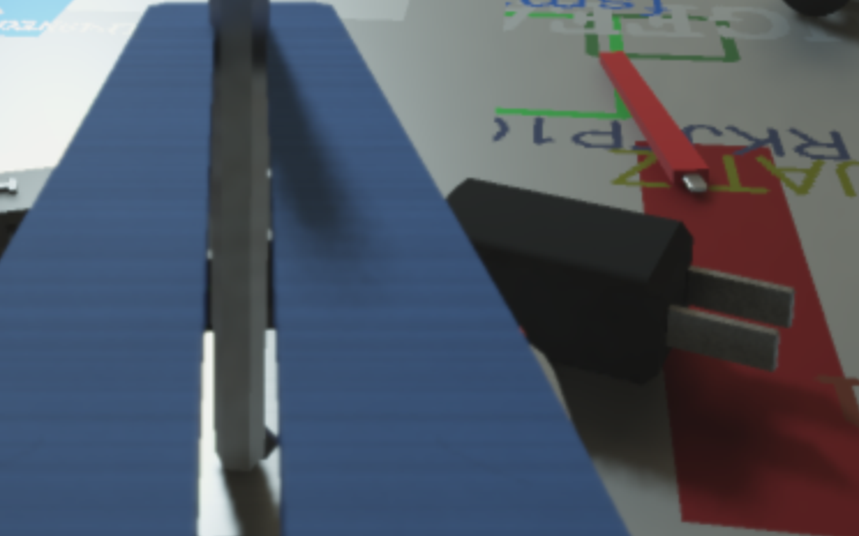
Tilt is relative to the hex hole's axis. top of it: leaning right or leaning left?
right
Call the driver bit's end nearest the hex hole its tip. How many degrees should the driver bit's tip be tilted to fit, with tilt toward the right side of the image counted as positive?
2°
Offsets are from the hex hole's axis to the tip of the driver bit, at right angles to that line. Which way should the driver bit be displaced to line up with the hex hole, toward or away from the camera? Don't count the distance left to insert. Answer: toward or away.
away
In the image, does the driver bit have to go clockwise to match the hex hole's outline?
No.
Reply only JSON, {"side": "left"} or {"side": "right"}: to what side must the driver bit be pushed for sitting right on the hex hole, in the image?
{"side": "right"}
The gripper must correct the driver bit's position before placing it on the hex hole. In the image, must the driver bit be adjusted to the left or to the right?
To the right
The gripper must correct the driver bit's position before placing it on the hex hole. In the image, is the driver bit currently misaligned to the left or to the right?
To the left
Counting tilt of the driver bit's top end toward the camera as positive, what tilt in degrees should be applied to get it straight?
-9°
